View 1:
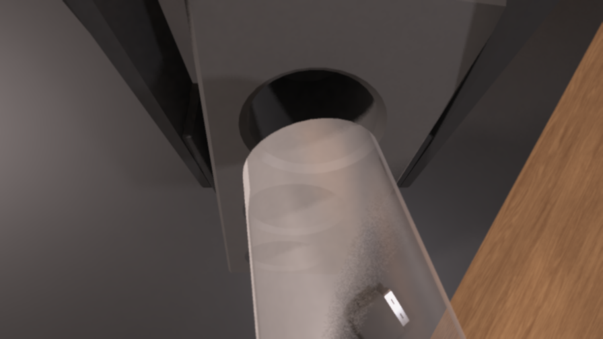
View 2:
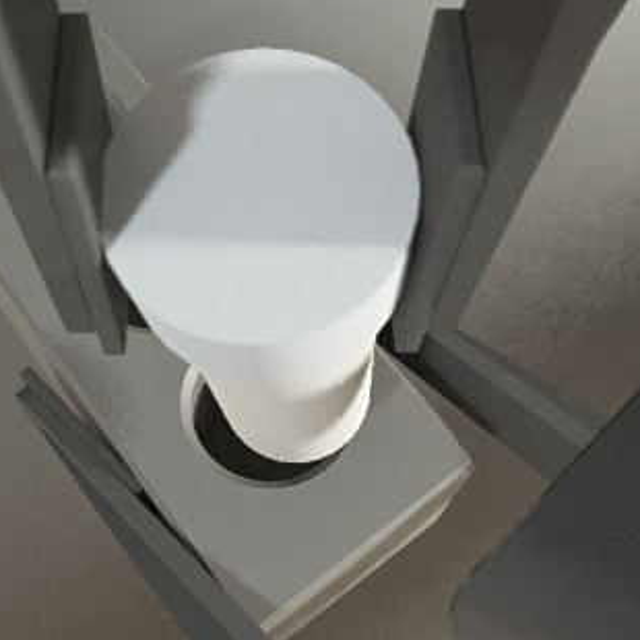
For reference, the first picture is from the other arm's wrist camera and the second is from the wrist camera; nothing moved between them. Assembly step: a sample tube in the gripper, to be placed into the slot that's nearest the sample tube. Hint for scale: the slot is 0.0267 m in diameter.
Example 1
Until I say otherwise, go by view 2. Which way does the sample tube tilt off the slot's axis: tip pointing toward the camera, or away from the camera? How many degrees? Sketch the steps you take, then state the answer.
If it were straight, the sample tube would be seen about 21° from end-on
It's seen about 13° from end-on
Its back end leans 21 - 13 = 8° toward the camera, so its tip points away from the camera
Answer: 8° away

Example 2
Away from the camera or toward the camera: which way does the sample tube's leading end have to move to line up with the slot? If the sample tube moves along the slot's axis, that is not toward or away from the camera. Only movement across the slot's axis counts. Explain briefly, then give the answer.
View 2: tip at (295, 390), slot at (268, 401)
View 1: tip at (311, 165), slot at (312, 130)
Let g be the gap along the axis, d the offset away from view 2's camera, and s the offset to the right in view 2
s ≈ 4.2 mm
In view 2 it looks 2.0 mm out along the axis: 0.34 g + 0.94 d - 0.03 s = 2.0
In view 1 it looks 5.9 mm out along the axis: 0.72 g + 0.41 d - 0.56 s = 5.9
Solving: g = 12.8 mm, d = -2.4 mm
Answer: Away

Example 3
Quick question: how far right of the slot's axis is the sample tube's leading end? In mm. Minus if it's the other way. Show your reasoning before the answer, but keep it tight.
Tip at (295, 390), slot at (268, 401)
Gap along the axis ≈ 12.8 mm
Pushed straight in, it lands at (292, 417)
Its miss has a component of 24.8 px right
Scale that way ≈ 5.94 px/mm
Offset = 24.8 / 5.94 = 4.2 mm
Answer: +4.2

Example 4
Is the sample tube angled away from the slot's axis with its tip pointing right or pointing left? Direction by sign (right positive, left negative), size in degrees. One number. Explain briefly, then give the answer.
Tip at (295, 390)
50 mm back along its center line: (274, 283)
If it were straight, that would be at (314, 229)
The difference has a component of 35.7 px left
At about 9.17 px/mm, that's 35.7 / 9.17 = 3.9 mm
Its back end leans asin(3.9 / 50) = 4° that way, so its tip points right
Answer: +4

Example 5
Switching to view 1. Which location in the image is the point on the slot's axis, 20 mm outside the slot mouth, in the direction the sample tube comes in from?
(318, 217)

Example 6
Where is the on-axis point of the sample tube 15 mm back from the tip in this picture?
(332, 247)

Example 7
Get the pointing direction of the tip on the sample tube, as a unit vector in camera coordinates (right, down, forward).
[-0.17, -0.77, 0.61]

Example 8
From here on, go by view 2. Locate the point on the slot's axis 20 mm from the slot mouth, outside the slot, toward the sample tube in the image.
(270, 356)

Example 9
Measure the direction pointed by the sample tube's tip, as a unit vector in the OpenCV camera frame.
[0.10, 0.33, 0.94]

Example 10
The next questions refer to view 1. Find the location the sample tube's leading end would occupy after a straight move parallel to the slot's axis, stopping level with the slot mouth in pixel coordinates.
(308, 113)
